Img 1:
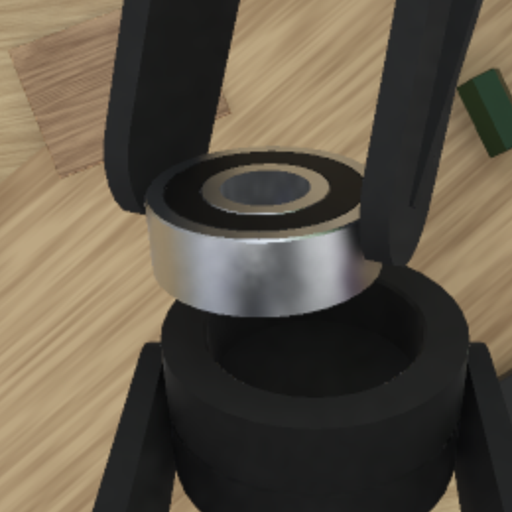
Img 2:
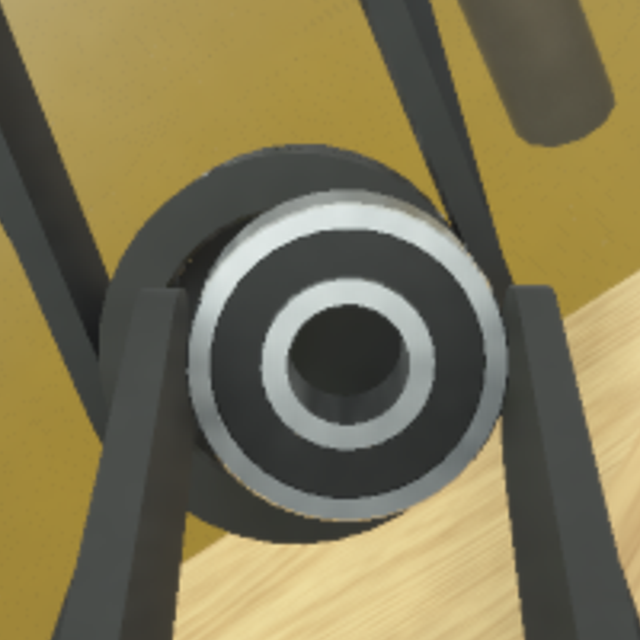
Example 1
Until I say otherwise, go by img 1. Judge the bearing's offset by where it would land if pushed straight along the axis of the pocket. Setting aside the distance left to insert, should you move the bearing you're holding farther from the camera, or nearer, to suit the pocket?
Farther

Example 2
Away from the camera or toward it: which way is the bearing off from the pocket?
toward

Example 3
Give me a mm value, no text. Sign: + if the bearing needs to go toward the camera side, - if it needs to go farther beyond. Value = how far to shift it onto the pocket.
-1.0

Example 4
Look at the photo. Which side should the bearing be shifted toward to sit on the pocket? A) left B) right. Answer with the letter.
B

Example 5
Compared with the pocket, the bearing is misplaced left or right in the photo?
Left

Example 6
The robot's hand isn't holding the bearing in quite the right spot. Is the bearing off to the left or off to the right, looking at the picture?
It's off to the left.

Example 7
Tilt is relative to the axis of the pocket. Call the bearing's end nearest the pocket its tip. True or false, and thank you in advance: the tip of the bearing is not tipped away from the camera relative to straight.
True

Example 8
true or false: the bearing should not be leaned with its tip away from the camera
false

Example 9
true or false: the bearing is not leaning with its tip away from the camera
true
